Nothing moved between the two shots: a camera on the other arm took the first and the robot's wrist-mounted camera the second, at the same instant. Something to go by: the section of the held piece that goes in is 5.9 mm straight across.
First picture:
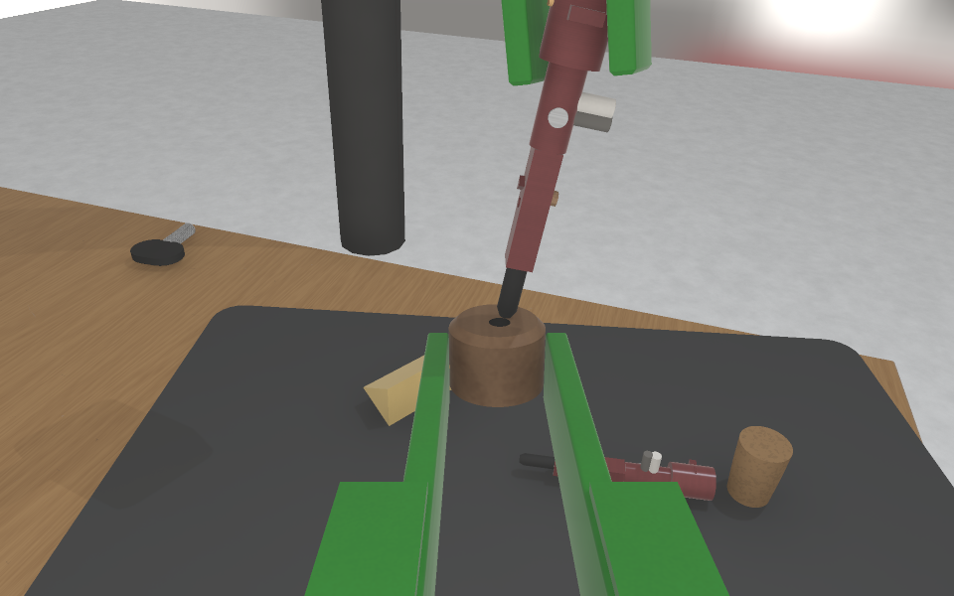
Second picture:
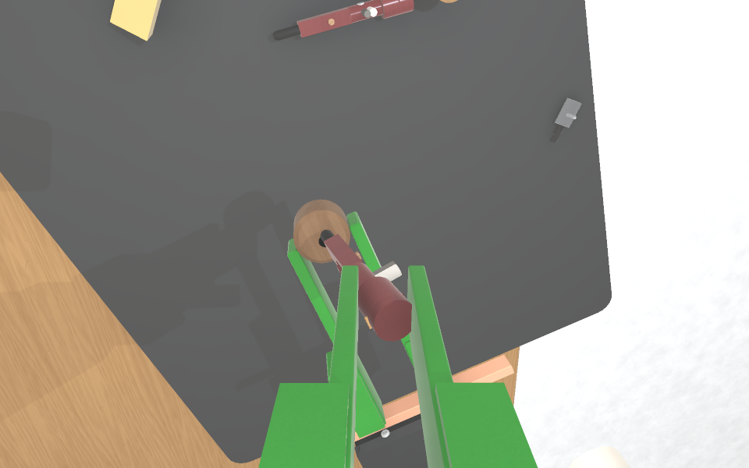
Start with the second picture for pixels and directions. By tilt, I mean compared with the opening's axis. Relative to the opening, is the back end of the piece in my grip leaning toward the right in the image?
Yes

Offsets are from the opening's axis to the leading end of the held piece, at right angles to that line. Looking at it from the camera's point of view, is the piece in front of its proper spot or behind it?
front

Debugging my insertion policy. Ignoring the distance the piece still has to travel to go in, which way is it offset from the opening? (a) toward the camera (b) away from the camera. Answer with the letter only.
a

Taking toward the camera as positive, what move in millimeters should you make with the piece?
-4.0 mm
